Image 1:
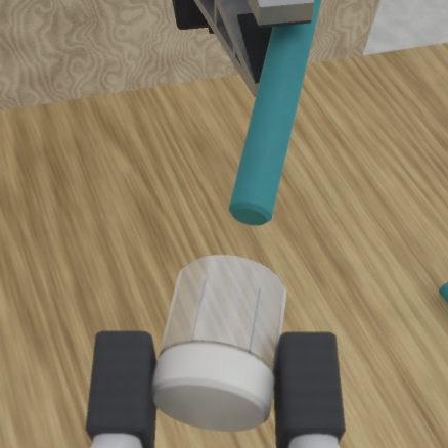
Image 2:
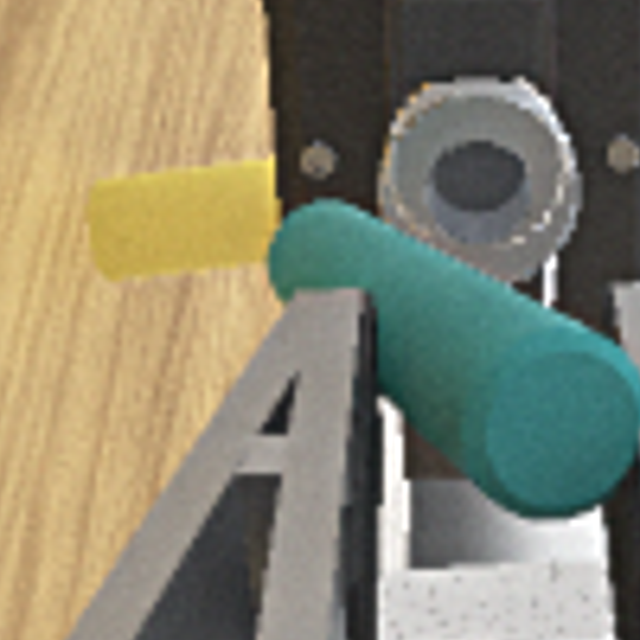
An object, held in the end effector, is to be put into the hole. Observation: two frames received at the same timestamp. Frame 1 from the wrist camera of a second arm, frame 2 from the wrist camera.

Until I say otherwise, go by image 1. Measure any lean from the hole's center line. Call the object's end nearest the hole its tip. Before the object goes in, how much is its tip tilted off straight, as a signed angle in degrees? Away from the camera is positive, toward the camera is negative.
+16°
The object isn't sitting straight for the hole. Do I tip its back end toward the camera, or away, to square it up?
Away
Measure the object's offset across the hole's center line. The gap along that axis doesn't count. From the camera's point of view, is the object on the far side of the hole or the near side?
The far side
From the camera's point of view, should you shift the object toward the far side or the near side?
The near side
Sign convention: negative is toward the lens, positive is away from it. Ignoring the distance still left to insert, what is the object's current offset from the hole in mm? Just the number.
12.9
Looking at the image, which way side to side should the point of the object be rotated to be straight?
Right
